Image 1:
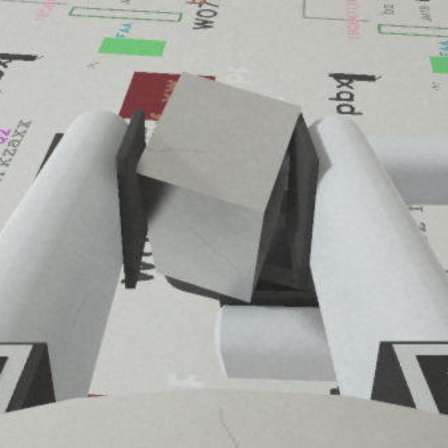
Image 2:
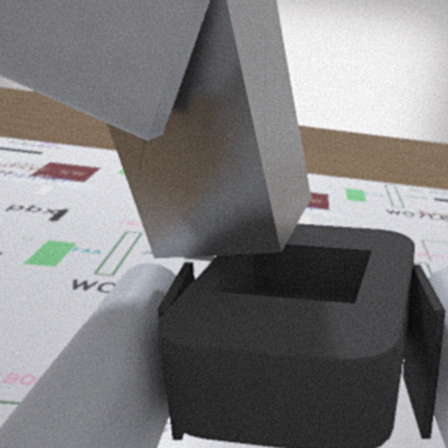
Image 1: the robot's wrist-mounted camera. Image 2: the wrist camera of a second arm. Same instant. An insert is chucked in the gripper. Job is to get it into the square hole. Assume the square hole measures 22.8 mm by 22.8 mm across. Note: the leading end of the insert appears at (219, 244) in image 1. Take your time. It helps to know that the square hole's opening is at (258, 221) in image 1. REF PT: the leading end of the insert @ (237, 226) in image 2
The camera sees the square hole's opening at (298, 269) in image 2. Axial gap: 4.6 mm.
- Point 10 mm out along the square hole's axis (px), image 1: (259, 196)
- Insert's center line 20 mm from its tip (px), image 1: (219, 204)
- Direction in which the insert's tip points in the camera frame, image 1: [-0.07, 0.45, 0.89]
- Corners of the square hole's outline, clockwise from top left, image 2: (252, 241), (372, 250), (355, 303), (211, 291)
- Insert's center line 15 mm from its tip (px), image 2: (215, 141)
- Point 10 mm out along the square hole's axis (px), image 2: (297, 211)
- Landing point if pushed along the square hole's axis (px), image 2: (239, 250)
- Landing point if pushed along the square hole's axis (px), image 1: (220, 255)

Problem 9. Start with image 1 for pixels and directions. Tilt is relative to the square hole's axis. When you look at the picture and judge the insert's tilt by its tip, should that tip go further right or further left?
The tip should go further right.

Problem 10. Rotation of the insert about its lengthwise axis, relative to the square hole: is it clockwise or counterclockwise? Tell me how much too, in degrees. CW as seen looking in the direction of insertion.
1° clockwise

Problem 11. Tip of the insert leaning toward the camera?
No

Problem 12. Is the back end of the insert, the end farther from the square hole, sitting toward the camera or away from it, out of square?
Toward the camera

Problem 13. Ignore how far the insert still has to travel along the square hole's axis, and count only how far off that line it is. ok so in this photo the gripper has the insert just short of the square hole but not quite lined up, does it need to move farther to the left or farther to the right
farther to the right

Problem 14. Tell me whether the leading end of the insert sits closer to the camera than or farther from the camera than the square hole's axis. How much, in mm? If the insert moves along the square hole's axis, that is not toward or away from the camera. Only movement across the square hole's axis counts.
9.8 mm closer

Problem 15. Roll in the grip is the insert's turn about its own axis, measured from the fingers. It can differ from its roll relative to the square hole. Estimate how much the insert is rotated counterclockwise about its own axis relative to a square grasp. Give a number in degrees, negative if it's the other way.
-19
